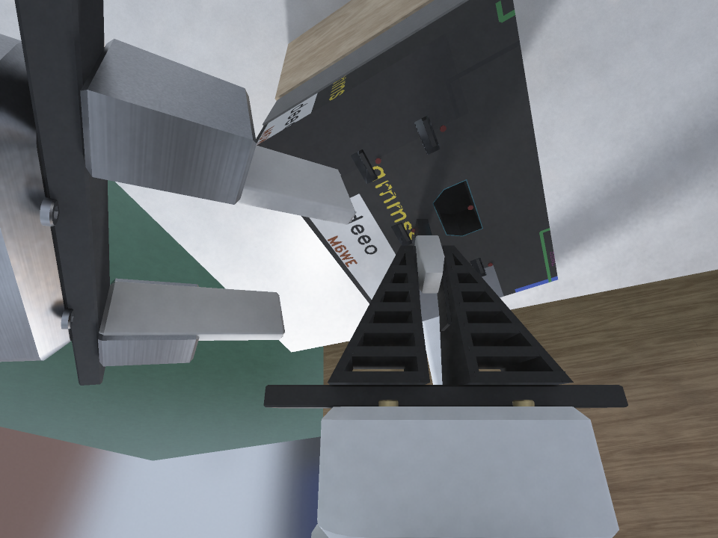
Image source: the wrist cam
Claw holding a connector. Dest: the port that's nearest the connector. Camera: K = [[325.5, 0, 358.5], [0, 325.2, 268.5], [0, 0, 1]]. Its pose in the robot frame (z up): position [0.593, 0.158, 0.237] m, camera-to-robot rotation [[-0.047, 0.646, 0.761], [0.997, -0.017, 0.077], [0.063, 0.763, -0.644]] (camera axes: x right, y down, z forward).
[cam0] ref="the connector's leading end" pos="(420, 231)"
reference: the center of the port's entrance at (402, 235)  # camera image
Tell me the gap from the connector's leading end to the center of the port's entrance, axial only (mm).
2 mm
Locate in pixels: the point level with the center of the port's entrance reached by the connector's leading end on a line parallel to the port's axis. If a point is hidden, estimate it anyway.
(419, 228)
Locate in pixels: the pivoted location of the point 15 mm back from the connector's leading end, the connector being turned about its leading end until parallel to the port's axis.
(425, 255)
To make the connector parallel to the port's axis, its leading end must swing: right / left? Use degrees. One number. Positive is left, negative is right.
0
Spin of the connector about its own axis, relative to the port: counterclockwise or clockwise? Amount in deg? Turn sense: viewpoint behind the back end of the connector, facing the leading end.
Clockwise, 28°
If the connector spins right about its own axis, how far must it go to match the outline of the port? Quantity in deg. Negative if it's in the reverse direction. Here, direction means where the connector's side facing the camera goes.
-28
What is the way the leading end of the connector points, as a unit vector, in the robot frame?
[0.12, 0.07, -0.99]
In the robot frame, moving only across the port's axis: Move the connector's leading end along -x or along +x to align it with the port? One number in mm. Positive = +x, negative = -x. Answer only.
+4
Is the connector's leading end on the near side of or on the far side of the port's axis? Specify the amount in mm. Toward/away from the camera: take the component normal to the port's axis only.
Near side, 1 mm
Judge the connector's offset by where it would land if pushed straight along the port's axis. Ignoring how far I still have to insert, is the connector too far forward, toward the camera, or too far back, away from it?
It's too far forward.
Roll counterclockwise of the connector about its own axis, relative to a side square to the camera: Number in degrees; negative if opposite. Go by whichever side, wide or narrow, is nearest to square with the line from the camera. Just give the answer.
-17
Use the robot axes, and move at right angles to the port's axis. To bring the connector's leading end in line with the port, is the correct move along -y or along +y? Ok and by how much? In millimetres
-y, 7 mm
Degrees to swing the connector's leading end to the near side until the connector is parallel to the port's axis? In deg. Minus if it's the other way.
0
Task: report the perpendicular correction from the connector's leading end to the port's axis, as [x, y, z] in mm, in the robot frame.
[3.5, -6.6, 0.0]
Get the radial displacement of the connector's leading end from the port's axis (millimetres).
7 mm
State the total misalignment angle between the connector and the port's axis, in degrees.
0°
